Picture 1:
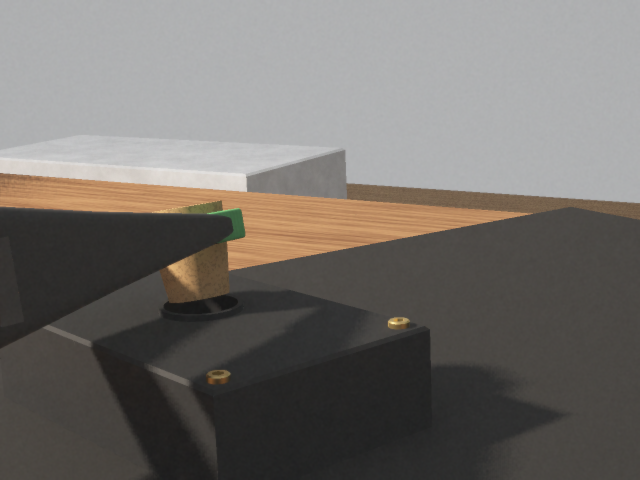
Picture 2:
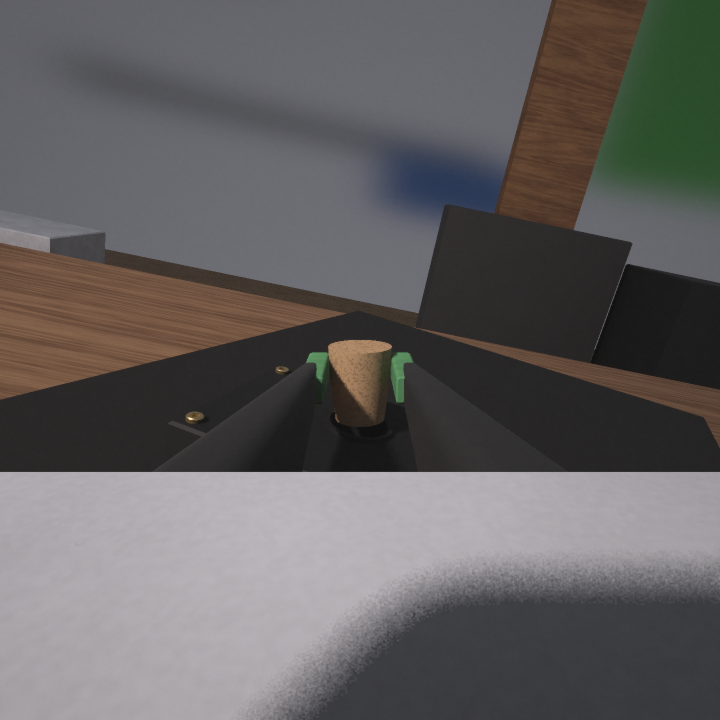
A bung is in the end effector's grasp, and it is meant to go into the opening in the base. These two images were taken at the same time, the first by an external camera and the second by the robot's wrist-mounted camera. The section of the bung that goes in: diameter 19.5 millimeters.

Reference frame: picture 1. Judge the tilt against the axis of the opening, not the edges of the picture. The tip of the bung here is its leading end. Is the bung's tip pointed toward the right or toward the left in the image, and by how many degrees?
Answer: Toward the right, 6°
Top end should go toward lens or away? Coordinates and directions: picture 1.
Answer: toward
